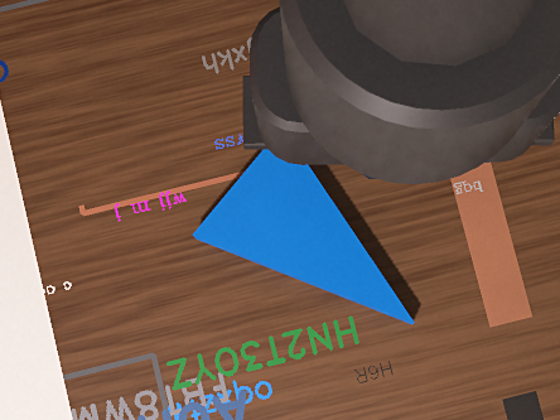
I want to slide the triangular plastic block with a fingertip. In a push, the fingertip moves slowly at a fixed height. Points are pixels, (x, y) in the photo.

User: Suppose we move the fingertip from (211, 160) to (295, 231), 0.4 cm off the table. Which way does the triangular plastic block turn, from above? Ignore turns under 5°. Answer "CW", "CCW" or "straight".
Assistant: straight
